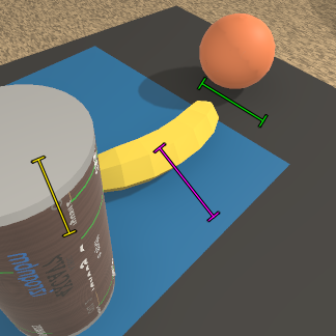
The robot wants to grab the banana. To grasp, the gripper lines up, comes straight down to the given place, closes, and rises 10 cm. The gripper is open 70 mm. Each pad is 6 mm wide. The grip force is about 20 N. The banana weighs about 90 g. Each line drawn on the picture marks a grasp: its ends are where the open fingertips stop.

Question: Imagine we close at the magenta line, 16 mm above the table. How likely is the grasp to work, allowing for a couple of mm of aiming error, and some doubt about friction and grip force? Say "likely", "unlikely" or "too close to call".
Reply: unlikely
